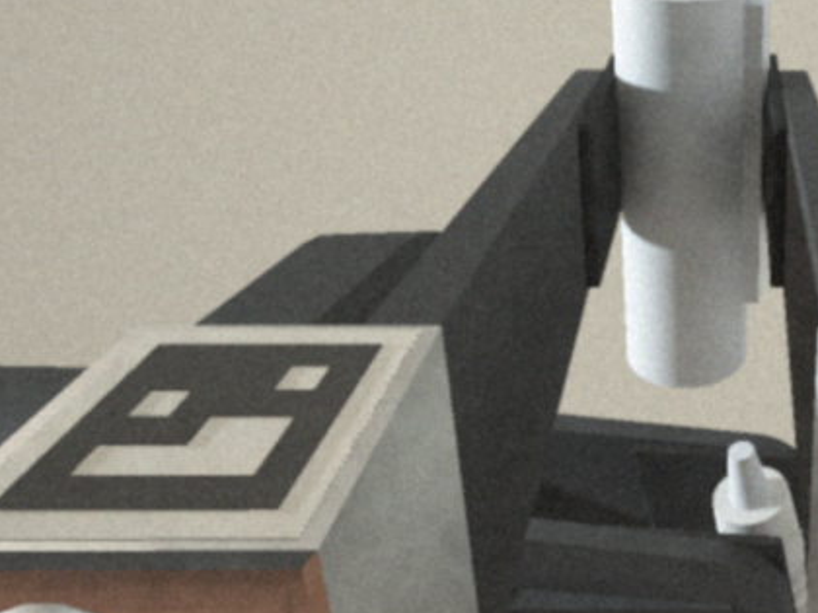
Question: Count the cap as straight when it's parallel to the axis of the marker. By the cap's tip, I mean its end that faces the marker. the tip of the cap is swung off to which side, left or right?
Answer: left

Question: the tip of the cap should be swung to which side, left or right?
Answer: right

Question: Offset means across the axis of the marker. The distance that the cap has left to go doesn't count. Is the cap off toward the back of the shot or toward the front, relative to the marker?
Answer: Toward the back

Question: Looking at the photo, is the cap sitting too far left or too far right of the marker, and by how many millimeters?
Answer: Too far left, 4 mm

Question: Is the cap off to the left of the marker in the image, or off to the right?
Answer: It's off to the left.

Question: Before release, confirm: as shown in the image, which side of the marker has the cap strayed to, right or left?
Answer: Left
